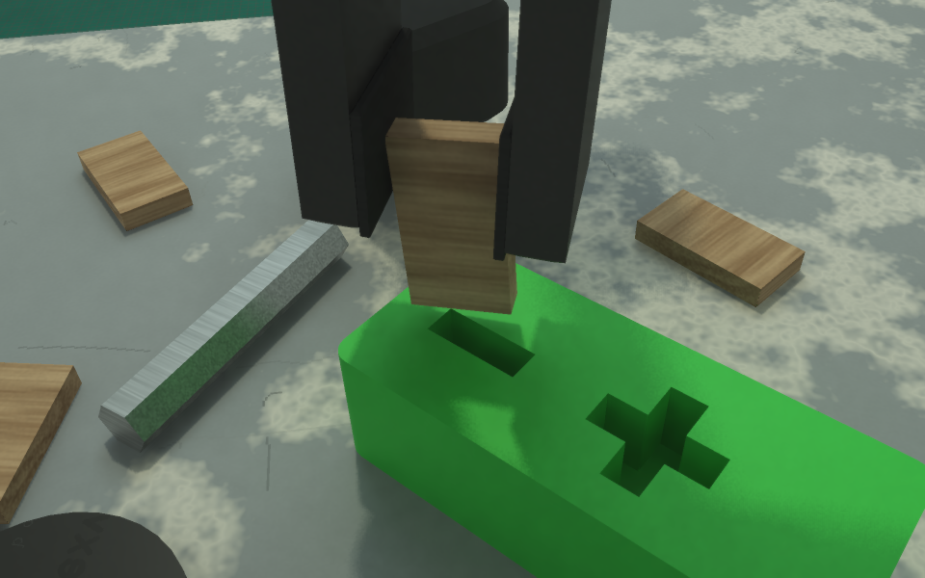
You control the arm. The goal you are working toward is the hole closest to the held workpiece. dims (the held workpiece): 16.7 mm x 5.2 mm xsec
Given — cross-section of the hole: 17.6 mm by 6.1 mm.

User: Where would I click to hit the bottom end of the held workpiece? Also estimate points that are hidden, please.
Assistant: [464, 299]

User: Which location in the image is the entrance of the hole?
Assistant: [480, 341]

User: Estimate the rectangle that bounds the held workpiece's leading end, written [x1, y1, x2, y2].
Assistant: [411, 283, 517, 314]

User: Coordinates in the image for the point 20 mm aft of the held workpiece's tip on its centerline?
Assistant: [453, 199]

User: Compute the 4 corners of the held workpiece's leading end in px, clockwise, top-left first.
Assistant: [419, 283], [517, 293], [511, 314], [411, 304]

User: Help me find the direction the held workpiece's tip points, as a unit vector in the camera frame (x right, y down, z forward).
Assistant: [0.08, 0.75, 0.65]

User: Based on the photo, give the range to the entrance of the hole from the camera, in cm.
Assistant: 14.6 cm

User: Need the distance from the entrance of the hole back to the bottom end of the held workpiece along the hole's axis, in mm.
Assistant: 4.6

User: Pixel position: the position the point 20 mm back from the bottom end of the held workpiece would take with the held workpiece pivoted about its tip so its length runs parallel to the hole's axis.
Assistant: [460, 201]

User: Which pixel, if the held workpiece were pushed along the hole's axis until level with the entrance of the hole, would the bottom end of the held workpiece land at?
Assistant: [465, 318]

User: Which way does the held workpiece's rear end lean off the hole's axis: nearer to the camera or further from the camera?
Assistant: further

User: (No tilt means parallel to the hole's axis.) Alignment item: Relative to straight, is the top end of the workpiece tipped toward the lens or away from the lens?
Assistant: The top end is tipped 2° away from the lens.

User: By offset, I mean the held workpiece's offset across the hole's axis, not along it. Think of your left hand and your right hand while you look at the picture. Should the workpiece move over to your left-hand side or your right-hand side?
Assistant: It should move over to the right-hand side.

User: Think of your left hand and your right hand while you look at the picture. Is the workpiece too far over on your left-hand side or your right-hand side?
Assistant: It's too far over on the left-hand side.

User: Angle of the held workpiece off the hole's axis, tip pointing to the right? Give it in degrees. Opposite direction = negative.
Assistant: 3

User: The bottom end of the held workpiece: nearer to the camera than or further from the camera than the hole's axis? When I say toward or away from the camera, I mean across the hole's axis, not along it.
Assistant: further

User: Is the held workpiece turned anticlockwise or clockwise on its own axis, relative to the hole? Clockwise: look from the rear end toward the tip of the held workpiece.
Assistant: anticlockwise

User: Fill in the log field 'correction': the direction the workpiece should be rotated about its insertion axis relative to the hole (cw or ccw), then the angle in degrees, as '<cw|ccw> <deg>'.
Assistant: cw 25
